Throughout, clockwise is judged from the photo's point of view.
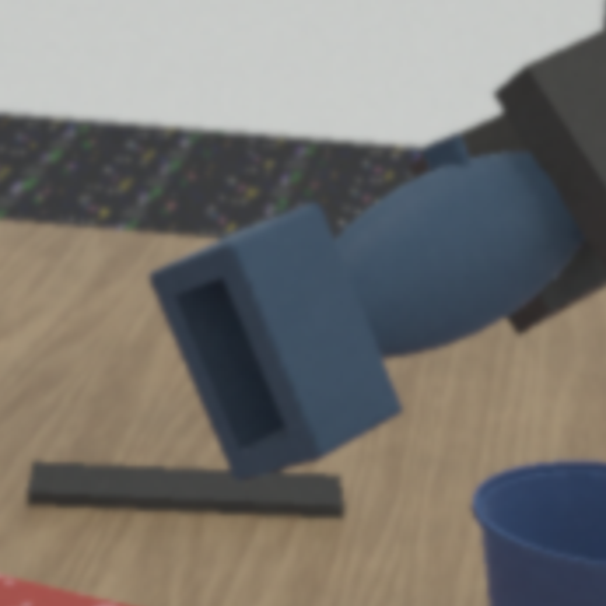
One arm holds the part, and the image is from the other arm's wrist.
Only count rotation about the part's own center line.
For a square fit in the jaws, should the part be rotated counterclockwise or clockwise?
counterclockwise
